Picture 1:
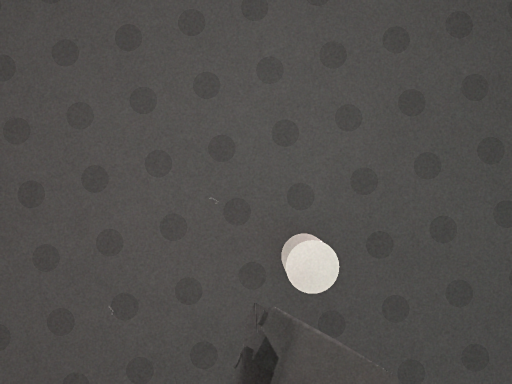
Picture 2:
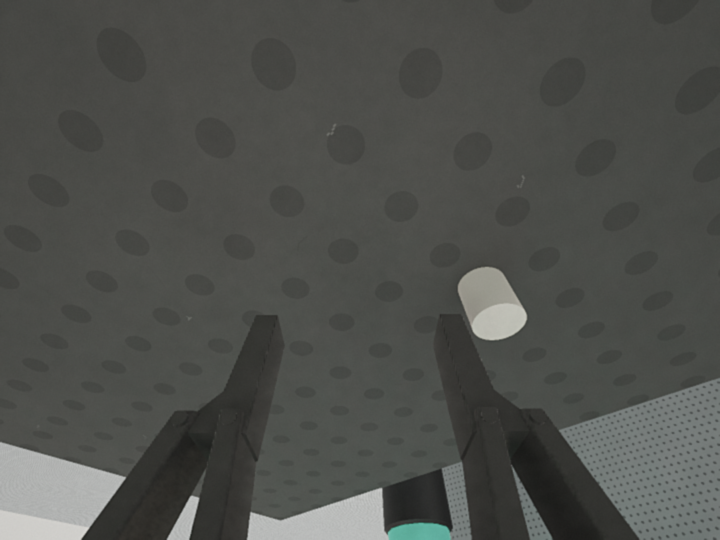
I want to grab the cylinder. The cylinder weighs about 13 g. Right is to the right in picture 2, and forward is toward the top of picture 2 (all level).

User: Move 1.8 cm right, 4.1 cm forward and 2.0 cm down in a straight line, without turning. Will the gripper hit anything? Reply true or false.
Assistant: false
